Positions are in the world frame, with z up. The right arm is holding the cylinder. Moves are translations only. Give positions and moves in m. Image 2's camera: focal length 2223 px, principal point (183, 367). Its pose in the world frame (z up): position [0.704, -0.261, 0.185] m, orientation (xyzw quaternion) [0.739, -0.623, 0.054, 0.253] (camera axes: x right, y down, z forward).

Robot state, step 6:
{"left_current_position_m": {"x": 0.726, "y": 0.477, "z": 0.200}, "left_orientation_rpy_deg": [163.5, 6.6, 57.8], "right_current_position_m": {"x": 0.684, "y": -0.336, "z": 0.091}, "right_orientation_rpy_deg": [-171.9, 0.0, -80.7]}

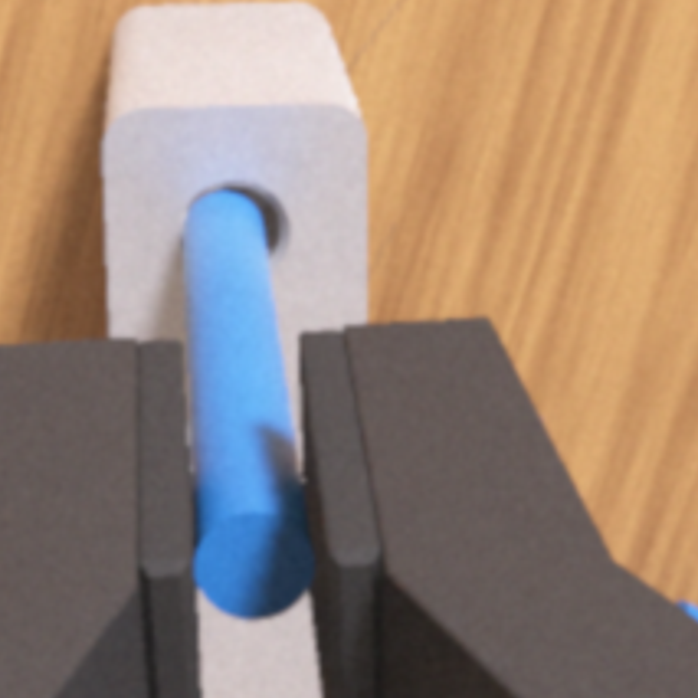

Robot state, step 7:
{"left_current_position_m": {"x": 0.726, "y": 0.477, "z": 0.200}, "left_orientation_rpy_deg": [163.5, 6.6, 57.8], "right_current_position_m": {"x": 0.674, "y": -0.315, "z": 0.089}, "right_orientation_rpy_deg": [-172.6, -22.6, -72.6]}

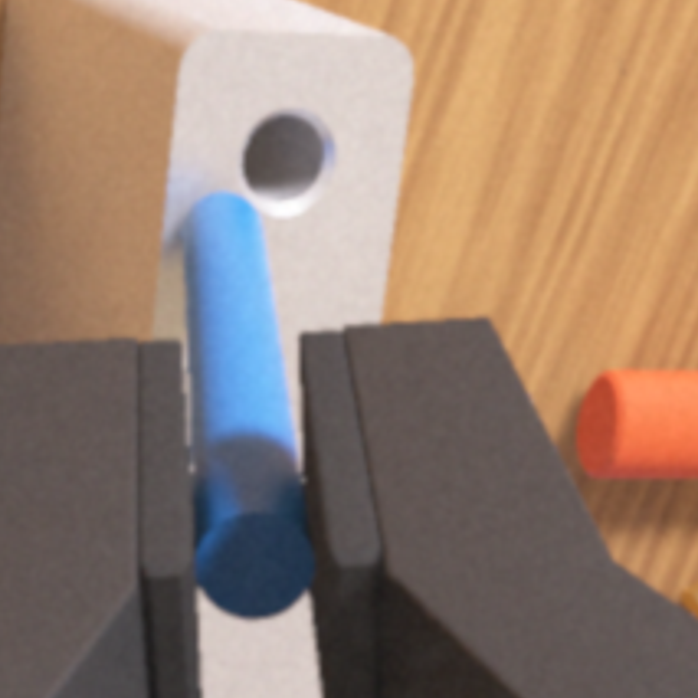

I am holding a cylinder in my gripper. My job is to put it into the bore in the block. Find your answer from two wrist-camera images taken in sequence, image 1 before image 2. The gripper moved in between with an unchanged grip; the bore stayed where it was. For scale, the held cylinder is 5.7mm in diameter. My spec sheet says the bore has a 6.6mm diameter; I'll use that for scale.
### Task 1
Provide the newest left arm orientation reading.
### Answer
[163.5, 6.6, 57.8]
